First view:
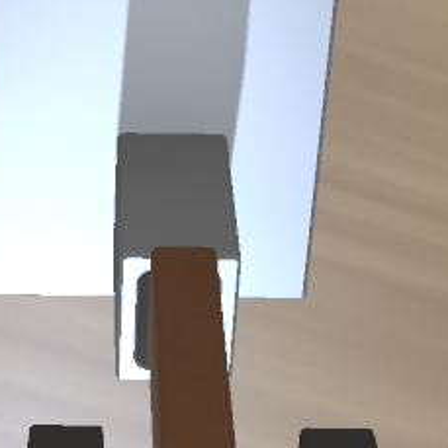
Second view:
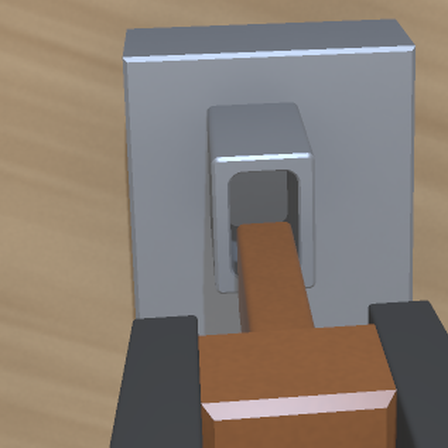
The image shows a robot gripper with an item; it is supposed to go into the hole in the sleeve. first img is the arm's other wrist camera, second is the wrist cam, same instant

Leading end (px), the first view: (181, 291)
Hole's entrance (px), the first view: (177, 321)
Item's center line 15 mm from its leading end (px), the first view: (189, 408)
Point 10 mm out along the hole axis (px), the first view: (182, 396)
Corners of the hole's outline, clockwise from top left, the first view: (139, 270), (220, 271), (213, 369), (135, 368)
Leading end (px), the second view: (264, 268)
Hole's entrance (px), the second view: (264, 225)
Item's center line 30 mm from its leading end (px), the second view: (289, 412)
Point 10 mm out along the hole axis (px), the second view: (271, 263)
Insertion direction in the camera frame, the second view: [-0.12, -0.25, 0.96]
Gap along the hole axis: 1 mm
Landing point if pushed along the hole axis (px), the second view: (264, 264)
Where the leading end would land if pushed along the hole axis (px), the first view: (181, 283)

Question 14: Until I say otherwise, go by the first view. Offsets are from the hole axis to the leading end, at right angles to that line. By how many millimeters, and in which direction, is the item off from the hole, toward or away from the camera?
5 mm toward the camera

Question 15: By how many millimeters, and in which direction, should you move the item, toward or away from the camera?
5 mm away from the camera

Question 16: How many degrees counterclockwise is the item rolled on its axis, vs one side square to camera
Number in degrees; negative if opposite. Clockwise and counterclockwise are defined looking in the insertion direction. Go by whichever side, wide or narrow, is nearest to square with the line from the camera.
-6

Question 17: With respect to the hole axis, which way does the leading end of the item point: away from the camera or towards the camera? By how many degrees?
0°
